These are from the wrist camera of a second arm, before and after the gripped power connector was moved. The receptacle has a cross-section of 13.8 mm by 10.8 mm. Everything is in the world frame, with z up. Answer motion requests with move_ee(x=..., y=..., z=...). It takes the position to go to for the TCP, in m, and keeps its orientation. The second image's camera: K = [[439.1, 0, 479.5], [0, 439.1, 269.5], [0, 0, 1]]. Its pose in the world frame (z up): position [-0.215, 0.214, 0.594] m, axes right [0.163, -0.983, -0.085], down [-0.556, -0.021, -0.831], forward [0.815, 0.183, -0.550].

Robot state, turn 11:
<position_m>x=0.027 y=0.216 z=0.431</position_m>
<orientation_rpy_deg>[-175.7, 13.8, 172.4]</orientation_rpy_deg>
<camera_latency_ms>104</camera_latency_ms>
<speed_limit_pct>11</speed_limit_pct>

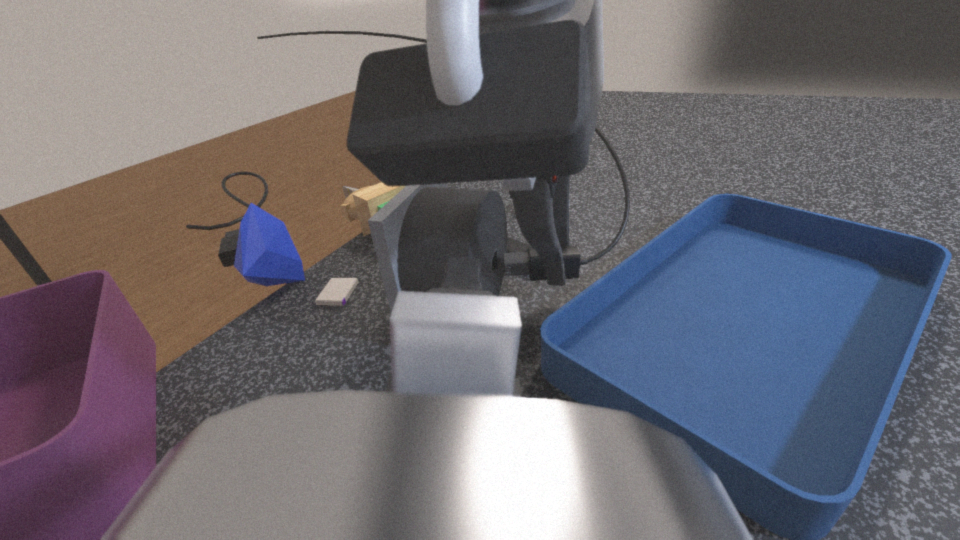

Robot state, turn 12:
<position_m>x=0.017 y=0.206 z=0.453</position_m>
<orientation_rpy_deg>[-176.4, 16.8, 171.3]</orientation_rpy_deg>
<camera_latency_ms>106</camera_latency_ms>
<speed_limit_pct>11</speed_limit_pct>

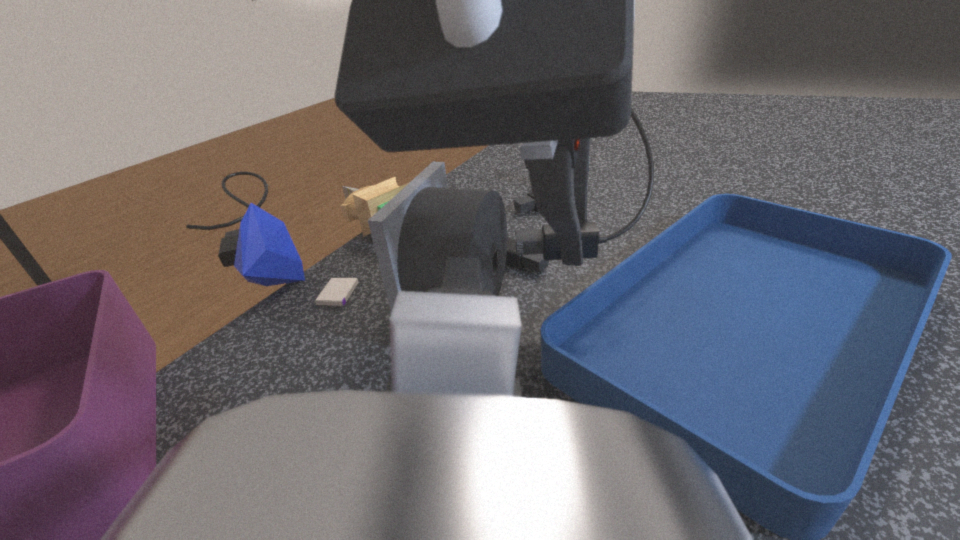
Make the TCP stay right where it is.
move_ee(x=0.017, y=0.206, z=0.453)

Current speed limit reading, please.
11%

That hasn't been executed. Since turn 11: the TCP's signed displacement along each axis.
x=-0.010 y=-0.010 z=0.022
